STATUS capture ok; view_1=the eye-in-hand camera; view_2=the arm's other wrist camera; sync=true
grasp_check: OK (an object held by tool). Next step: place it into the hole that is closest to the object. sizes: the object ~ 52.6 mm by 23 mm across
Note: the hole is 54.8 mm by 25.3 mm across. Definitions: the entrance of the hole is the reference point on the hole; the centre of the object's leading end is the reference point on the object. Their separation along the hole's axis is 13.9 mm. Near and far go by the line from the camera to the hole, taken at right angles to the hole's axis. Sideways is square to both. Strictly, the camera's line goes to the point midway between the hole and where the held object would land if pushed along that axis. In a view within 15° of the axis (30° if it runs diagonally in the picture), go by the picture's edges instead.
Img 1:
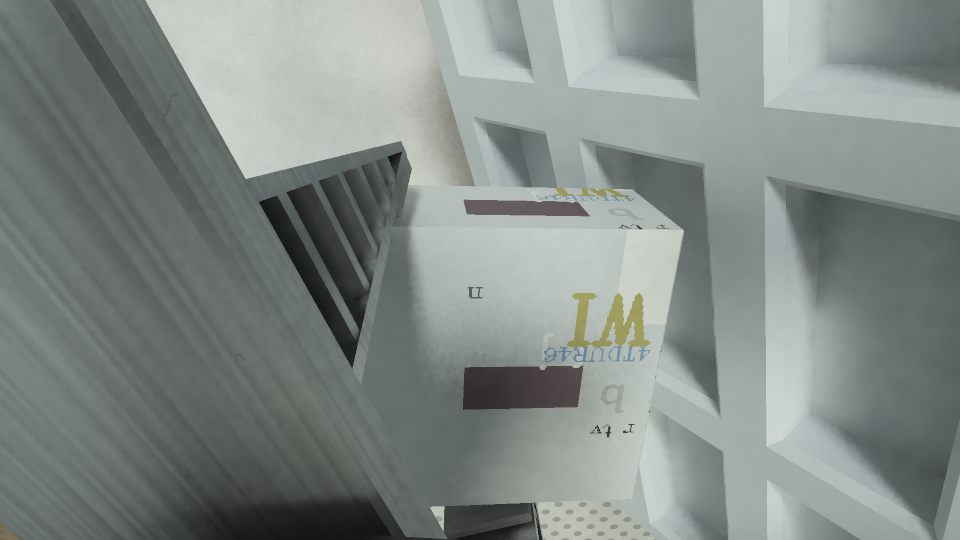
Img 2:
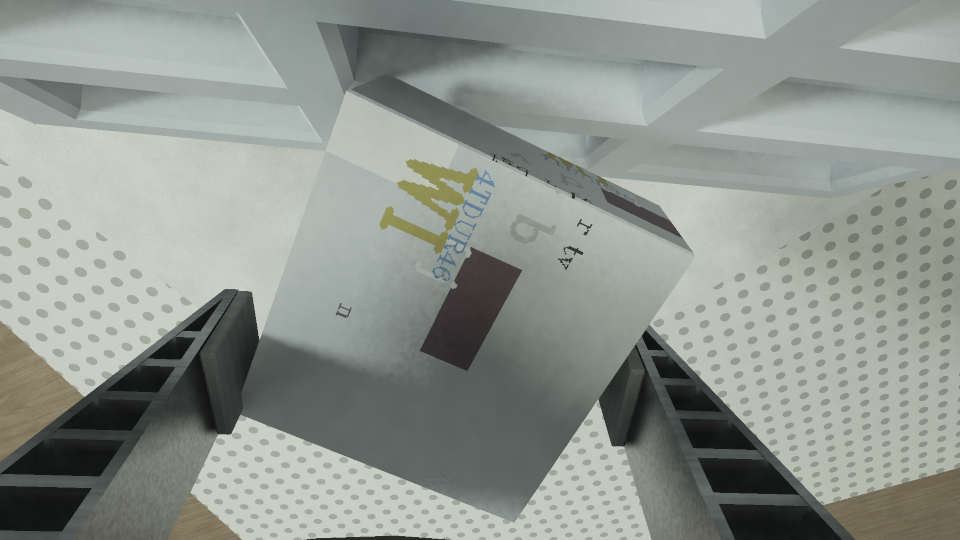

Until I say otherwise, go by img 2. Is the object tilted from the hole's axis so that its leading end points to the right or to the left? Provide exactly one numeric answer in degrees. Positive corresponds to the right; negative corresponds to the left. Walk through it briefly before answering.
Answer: Leading end at (528, 156)
50 mm back along its center line: (407, 395)
If it were straight, that would be at (505, 486)
The difference has a component of 112.8 px to the left
At about 5.92 px/mm, that's 112.8 / 5.92 = 19.1 mm
Its tail end leans asin(19.1 / 50) = 22° that way, so its leading end points to the right
=> 22

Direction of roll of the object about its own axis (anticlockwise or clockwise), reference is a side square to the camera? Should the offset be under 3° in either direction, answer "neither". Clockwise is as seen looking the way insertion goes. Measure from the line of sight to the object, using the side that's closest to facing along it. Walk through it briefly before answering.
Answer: Across its leading end, its midline runs from (368, 79) to (676, 227)
Square to the camera, that would run from (374, 77) to (680, 233)
So it's rolled about 6° clockwise
=> Clockwise

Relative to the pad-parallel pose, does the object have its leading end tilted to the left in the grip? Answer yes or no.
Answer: No

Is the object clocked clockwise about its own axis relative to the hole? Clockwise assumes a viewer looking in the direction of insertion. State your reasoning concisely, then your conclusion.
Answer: Across its leading end, its midline runs from (368, 79) to (676, 227)
Matched to the hole, that would run from (366, 80) to (674, 224)
So it's rolled about 3° anticlockwise
=> No

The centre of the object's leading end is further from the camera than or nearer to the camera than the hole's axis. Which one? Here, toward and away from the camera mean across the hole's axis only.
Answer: Nearer

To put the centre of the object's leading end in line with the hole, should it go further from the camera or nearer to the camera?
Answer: Further

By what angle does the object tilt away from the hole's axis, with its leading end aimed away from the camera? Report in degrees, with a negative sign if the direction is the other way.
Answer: -26

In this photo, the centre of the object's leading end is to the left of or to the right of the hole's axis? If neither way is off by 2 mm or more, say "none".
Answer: Right

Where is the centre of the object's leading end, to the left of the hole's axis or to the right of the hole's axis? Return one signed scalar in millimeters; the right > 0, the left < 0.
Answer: 3.4

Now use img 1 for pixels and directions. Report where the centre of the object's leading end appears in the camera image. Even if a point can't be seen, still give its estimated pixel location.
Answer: (633, 343)

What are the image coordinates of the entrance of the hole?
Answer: (652, 283)

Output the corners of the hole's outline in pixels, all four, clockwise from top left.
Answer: (587, 148), (694, 172), (712, 408), (624, 356)

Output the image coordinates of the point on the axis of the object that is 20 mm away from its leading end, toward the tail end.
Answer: (527, 344)

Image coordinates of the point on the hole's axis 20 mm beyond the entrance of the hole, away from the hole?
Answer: (579, 335)

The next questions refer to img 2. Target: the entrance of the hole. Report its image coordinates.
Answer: (511, 83)

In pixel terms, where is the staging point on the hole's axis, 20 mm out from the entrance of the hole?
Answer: (503, 202)

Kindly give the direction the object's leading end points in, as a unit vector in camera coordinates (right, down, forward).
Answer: [0.42, -0.82, -0.39]

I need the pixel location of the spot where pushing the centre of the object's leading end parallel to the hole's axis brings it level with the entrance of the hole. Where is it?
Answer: (534, 67)

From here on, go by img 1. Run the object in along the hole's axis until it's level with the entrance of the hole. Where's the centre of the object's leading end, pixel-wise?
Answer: (683, 306)

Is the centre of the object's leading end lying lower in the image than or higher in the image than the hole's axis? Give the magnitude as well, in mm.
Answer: Lower, 7.1 mm

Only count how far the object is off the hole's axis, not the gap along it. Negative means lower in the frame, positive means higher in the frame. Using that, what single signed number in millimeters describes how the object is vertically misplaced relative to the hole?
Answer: -7.1 mm
